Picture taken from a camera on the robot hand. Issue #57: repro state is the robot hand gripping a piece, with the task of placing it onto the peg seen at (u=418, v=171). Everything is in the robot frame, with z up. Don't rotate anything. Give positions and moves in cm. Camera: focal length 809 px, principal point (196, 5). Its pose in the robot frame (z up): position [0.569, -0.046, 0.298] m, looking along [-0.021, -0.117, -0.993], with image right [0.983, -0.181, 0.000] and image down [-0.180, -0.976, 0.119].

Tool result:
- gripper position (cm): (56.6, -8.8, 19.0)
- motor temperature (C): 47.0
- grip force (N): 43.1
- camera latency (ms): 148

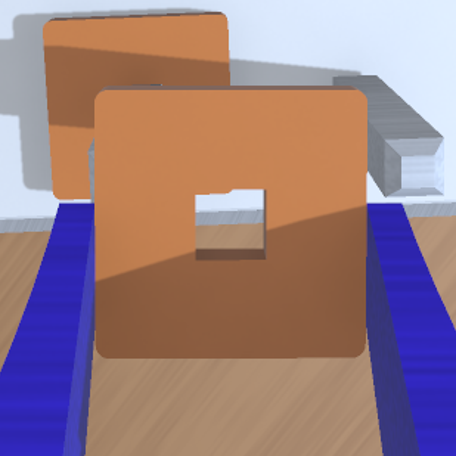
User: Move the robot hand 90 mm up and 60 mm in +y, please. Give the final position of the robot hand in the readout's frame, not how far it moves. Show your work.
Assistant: Now at (56.6, -8.8, 19.0)
Move by (0.0, 6.0, 9.0)
x: 56.6 + 0.0 = 56.6
y: -8.8 + 6.0 = -2.8
z: 19.0 + 9.0 = 28.0
So: (56.6, -2.8, 28.0)
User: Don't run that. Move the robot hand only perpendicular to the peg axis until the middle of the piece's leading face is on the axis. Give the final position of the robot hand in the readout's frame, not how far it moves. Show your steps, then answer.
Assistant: Now at (56.6, -8.8, 19.0)
Move by (2.8, 0.0, 0.0)
x: 56.6 + 2.8 = 59.4
y: -8.8 + 0.0 = -8.8
z: 19.0 + 0.0 = 19.0
So: (59.4, -8.8, 19.0)
